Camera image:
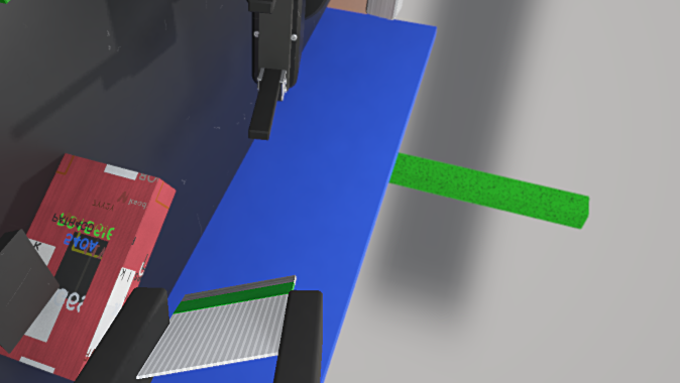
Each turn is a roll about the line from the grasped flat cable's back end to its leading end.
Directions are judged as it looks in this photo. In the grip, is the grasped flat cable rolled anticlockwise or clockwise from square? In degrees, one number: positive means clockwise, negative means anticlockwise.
-12
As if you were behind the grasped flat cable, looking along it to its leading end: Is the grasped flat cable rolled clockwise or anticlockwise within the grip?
Anticlockwise
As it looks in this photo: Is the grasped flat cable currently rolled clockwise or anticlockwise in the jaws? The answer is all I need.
Anticlockwise
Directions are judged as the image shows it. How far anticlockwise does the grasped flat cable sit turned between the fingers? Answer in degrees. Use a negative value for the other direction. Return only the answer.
12
